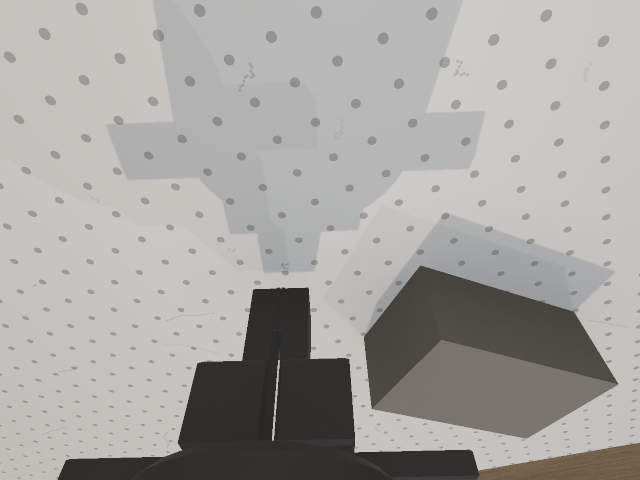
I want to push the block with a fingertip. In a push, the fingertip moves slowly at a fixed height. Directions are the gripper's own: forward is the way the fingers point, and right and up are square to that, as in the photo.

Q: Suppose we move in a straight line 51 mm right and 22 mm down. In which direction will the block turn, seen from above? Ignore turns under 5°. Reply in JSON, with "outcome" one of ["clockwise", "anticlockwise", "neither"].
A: {"outcome": "neither"}
